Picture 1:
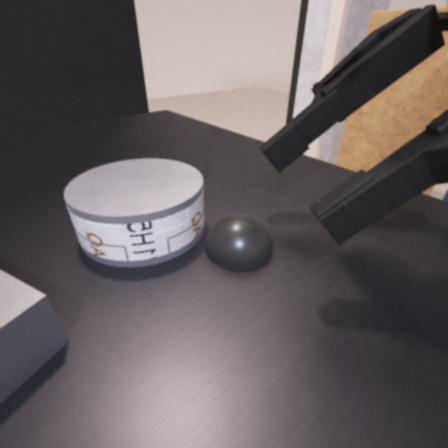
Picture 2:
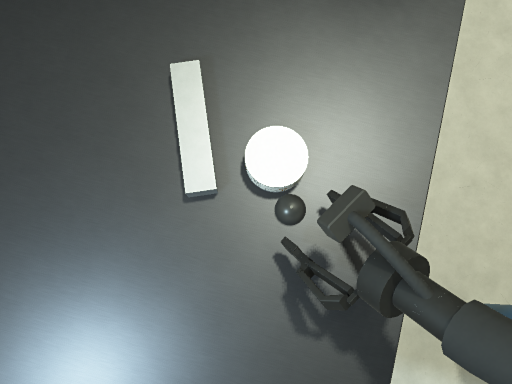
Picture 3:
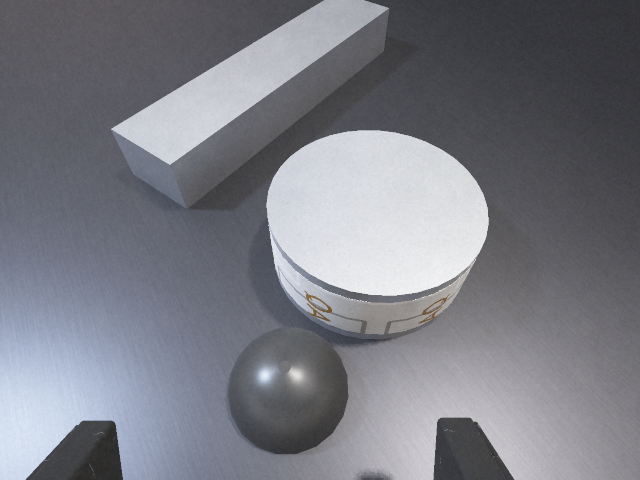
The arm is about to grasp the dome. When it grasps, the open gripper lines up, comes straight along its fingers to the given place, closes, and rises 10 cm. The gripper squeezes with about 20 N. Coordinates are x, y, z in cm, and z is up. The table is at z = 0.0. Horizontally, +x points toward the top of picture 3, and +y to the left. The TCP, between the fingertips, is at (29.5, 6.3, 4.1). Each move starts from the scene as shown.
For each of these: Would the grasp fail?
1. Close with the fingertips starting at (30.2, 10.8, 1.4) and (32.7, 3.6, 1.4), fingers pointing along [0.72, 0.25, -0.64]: Yes.
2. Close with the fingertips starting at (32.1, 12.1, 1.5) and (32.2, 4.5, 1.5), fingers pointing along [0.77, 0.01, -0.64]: Yes.
